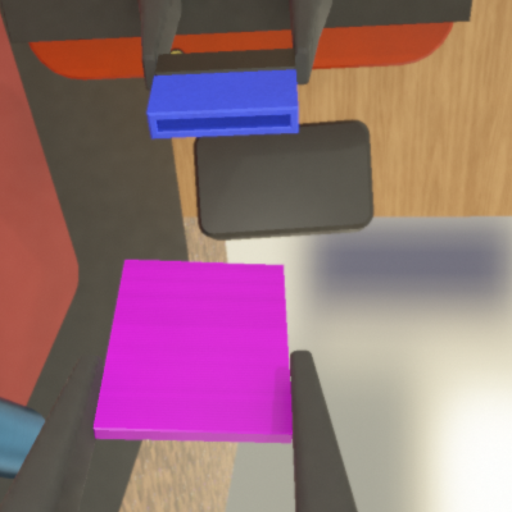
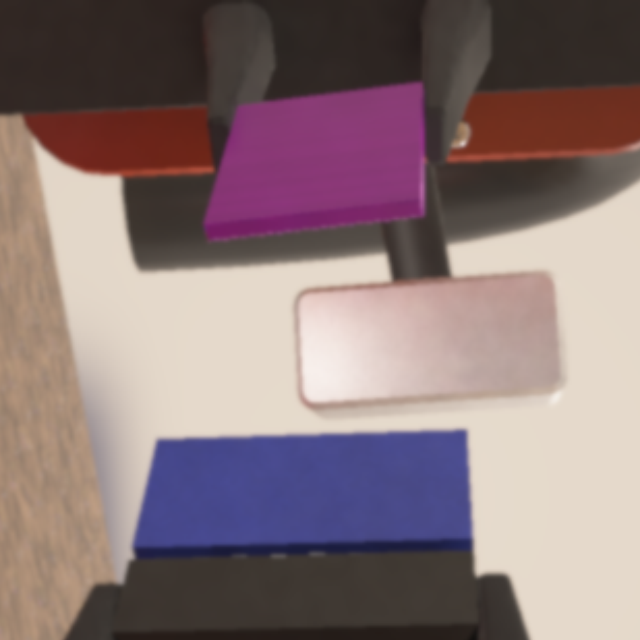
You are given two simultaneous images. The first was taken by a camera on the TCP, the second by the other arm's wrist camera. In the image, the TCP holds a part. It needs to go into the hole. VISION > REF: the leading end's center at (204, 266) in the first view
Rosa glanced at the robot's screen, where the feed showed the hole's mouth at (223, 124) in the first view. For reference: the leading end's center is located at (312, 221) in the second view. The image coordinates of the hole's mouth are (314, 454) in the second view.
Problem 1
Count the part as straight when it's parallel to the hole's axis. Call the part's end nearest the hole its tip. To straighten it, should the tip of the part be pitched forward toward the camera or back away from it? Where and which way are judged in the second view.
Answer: The tip should be pitched back away from the camera.
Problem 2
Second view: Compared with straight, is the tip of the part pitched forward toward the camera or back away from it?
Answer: The tip is pitched forward toward the camera.
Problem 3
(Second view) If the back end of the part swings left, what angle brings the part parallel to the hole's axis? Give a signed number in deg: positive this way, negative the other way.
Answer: 1
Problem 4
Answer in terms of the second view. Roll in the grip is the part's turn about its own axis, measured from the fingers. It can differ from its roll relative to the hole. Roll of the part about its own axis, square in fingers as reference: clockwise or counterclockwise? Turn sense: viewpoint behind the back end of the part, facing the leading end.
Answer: Clockwise
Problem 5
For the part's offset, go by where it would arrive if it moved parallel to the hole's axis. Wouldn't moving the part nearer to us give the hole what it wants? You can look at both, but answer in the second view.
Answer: No
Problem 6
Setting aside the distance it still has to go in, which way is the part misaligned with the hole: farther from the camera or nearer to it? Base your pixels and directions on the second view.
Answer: Nearer
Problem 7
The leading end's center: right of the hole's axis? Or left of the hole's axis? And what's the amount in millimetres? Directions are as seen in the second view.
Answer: 2 mm left
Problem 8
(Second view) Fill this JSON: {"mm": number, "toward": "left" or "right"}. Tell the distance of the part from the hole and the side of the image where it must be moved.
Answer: {"mm": 2, "toward": "right"}
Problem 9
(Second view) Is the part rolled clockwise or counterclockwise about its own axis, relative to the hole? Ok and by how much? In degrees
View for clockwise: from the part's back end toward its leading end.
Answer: 5° clockwise
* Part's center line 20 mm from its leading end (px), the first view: (198, 363)
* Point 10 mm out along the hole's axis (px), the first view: (221, 155)
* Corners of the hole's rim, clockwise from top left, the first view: (156, 120), (290, 115), (290, 127), (157, 132)
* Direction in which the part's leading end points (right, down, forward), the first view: [0.00, -0.68, 0.73]
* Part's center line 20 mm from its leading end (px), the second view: (324, 141)
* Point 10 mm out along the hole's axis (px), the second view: (320, 384)
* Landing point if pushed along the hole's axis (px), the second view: (290, 429)
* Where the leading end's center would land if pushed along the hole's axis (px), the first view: (214, 138)
